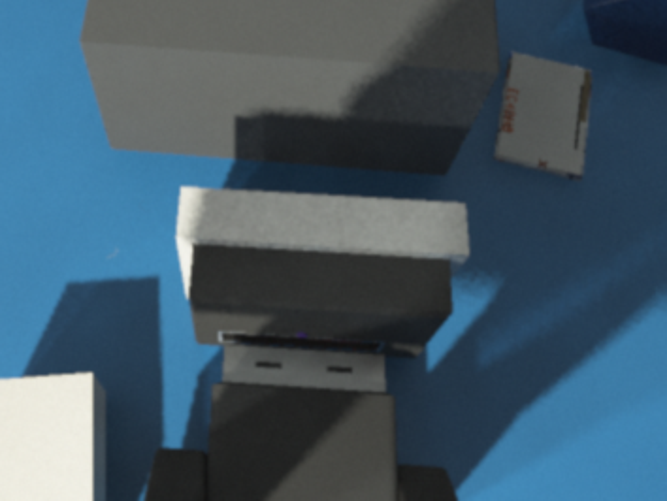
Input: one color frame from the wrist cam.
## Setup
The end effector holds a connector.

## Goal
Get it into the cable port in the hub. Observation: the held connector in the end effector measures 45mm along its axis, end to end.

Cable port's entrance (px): [300, 341]
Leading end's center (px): [303, 352]
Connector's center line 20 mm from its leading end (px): [300, 465]
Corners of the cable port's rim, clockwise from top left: [221, 332], [381, 342], [376, 351], [222, 341]
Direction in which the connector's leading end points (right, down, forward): [0.07, -0.86, 0.50]
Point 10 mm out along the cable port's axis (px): [298, 395]
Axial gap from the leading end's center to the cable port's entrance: 2.6 mm
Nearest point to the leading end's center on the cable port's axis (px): [299, 355]
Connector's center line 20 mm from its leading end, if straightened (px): [300, 465]
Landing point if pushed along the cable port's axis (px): [303, 338]

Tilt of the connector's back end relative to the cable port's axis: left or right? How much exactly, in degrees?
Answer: 0 deg

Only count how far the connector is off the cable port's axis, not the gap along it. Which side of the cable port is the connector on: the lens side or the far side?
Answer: the lens side

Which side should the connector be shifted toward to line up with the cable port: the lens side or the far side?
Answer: the far side
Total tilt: 0 deg
